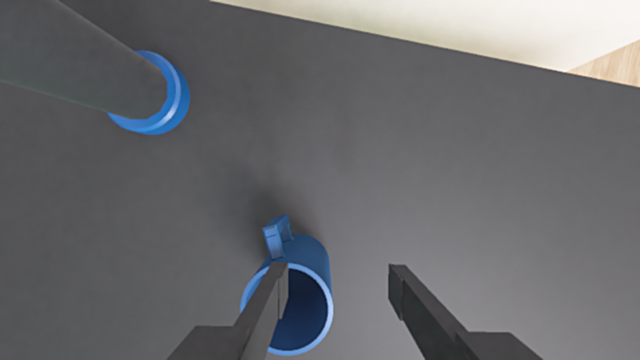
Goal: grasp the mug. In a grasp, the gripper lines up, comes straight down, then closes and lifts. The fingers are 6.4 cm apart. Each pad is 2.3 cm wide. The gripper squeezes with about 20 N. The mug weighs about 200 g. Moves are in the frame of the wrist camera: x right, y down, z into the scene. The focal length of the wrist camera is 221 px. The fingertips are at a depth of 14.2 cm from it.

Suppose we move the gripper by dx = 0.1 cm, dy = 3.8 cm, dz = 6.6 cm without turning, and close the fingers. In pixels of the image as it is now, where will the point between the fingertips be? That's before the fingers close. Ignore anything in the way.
(333, 288)

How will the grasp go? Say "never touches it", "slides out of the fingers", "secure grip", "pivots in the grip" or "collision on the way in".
secure grip

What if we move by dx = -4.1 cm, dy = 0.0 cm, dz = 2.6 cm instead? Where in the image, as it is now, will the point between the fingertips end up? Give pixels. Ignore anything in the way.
(281, 264)

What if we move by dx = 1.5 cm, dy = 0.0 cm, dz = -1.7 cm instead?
(366, 293)

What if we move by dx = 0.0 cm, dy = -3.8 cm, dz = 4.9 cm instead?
(333, 210)

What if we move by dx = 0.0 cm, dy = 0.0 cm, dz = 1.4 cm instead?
(336, 270)

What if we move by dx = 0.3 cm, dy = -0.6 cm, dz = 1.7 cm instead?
(340, 260)

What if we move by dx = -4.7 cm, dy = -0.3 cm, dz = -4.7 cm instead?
(237, 322)

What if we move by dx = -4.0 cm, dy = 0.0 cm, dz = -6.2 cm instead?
(240, 357)

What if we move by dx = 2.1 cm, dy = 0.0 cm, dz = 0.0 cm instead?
(370, 279)
